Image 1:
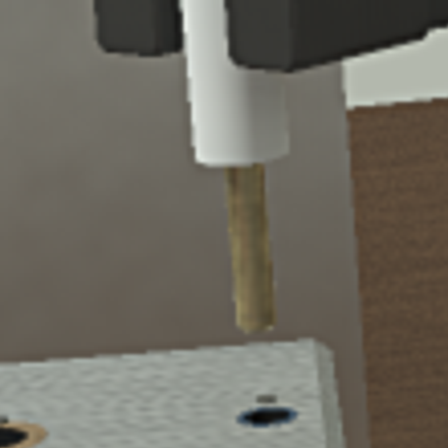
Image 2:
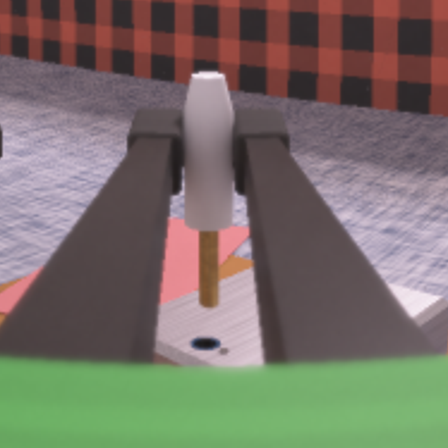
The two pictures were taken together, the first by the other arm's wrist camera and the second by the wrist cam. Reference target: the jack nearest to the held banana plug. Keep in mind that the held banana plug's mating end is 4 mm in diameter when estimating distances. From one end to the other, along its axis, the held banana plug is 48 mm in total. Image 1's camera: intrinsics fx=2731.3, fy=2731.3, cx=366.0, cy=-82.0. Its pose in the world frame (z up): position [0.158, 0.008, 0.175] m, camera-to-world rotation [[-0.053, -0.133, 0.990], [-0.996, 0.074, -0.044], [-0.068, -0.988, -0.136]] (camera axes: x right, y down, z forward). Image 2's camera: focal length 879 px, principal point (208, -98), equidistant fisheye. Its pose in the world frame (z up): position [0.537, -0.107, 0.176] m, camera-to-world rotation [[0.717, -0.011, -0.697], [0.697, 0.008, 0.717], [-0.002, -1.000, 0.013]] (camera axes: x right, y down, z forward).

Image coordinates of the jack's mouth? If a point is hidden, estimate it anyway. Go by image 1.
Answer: (267, 416)
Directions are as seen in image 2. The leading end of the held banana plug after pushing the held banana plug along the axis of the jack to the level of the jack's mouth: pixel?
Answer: (209, 344)
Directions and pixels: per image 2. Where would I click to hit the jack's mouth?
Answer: (205, 343)
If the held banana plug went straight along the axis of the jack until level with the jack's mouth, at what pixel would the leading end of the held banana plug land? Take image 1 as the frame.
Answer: (264, 414)
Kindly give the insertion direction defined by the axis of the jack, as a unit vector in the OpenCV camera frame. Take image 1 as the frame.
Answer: [0.07, 0.99, 0.14]
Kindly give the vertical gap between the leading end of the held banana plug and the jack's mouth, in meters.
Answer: 0.0090
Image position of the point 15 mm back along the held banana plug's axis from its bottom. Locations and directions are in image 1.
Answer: (245, 183)
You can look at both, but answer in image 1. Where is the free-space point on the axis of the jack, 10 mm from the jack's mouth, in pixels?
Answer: (260, 320)
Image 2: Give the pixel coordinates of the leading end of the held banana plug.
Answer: (209, 305)
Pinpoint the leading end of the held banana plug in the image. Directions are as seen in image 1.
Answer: (257, 328)
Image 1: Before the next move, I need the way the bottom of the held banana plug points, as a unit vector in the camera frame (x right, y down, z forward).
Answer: [0.08, 0.99, 0.15]
